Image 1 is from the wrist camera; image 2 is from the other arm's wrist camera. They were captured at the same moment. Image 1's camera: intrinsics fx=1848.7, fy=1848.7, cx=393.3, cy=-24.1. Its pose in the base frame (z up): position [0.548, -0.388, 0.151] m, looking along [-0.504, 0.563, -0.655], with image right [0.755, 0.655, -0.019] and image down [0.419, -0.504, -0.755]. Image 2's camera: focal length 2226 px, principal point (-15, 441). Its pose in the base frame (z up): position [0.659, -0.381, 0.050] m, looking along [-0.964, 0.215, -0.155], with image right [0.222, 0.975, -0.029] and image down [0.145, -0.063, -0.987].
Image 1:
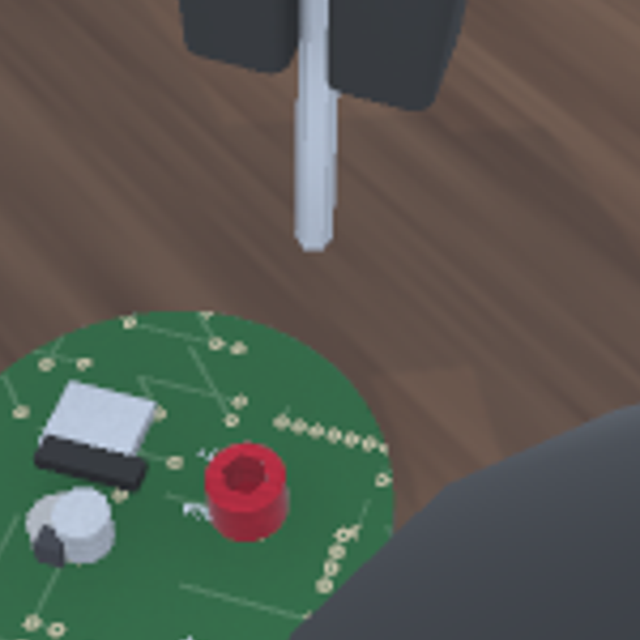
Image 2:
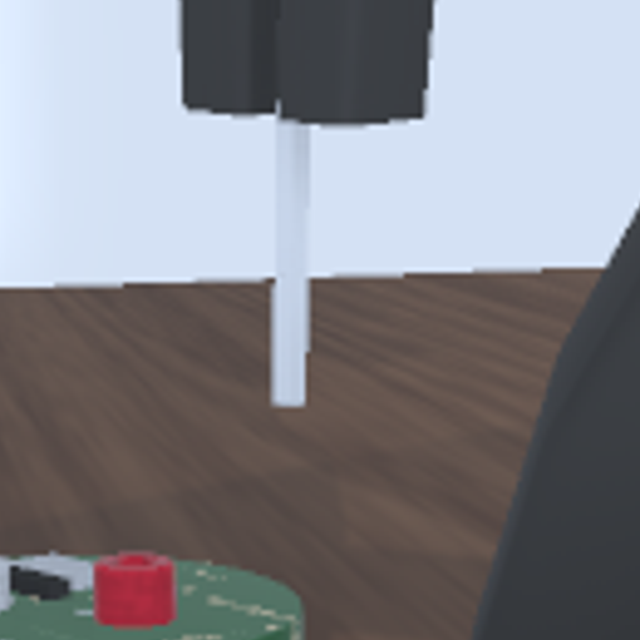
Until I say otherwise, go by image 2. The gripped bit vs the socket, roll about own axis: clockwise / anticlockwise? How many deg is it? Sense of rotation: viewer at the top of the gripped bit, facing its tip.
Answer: Can't tell exactly from this view: somewhere between 0° and 30° anticlockwise. I'd look again from closer, or from another side.

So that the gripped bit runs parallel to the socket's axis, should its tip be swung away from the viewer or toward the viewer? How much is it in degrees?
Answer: 6° toward

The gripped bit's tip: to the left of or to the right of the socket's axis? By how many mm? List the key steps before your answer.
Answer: Tip at (289, 403), socket at (134, 560)
Gap along the axis ≈ 12.1 mm
Pushed straight in, it lands at (290, 533)
Its miss has a component of 156.3 px to the right
Scale that way ≈ 11.07 px/mm
Offset = 156.3 / 11.07 = 14.1 mm
Answer: 14.1 mm right

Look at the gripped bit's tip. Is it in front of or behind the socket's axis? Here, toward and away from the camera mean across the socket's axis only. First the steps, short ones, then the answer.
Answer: Image 2: tip at (289, 403), socket at (134, 560)
Image 1: tip at (314, 237), socket at (244, 474)
Let g be the gap along the axis, d the offset away from image 2's camera, and s the offset to the right in image 2
s ≈ 14.1 mm
In image 2 it looks 14.2 mm out along the axis: 0.98 g + 0.21 d - 0.01 s = 14.2
In image 1 it looks 20.0 mm out along the axis: 0.57 g + 0.77 d + 0.3 s = 20.0
Solving: g = 12.2 mm, d = 11.5 mm
Answer: behind
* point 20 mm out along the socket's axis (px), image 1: (227, 333)
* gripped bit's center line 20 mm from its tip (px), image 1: (317, 94)
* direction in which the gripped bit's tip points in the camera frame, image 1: [-0.05, 0.71, 0.71]
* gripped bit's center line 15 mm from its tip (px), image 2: (291, 240)
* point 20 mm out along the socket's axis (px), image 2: (129, 334)
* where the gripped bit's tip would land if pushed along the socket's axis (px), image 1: (319, 320)

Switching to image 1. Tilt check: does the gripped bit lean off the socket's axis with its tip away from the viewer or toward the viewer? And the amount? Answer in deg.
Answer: 5° away

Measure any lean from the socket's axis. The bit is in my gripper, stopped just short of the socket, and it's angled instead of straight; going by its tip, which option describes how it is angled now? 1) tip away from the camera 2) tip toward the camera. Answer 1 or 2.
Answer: 1
